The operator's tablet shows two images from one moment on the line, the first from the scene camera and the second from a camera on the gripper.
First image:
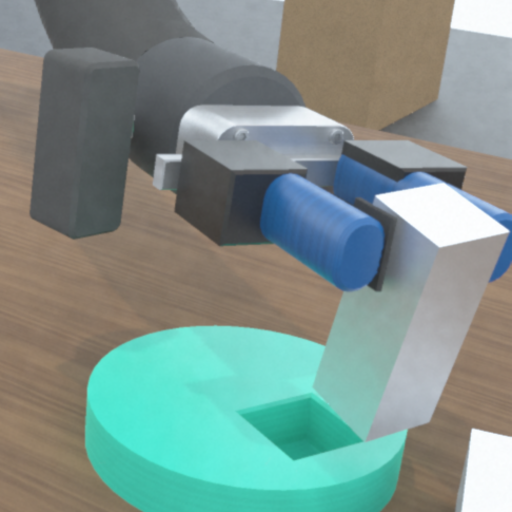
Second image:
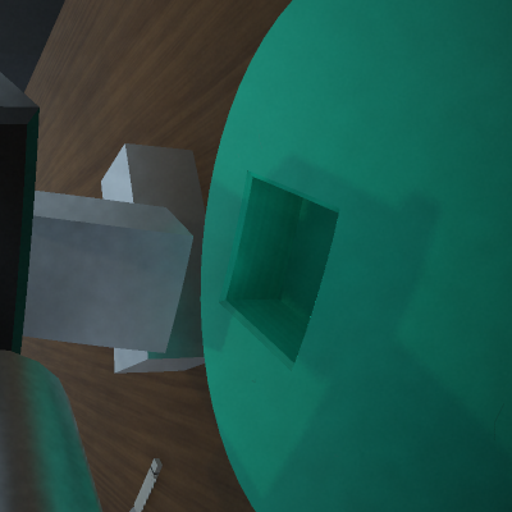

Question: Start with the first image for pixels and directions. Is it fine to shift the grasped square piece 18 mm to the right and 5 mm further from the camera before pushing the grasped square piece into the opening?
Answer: Not yet. That move goes the wrong way. Swing the grasped square piece's tail end 8° to the left and 9° further from the camera, pivoting on its tip. Shift the grasped square piece 18 mm to the left and 5 mm further from the camera. Then slide it straight in.
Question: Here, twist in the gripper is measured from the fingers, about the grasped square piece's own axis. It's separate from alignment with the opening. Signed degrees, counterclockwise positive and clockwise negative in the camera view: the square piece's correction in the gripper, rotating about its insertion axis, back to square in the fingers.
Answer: -8°
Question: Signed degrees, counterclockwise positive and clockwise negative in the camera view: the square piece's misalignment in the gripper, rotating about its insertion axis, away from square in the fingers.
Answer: 8°
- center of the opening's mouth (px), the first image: [303, 424]
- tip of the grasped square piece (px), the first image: [370, 404]
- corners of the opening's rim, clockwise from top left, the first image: [239, 411], [311, 394], [368, 438], [294, 458]
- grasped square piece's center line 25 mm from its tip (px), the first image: [395, 335]
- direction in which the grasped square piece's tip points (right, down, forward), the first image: [-0.14, 0.82, 0.56]
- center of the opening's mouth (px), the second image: [271, 263]
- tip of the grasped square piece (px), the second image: [167, 275]
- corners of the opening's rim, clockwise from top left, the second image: [249, 176], [334, 213], [290, 363], [221, 300]
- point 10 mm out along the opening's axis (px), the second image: [229, 262]
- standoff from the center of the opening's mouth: 14 mm
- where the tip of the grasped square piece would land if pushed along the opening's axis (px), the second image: [221, 276]
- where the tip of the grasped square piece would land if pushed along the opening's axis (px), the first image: [362, 445]
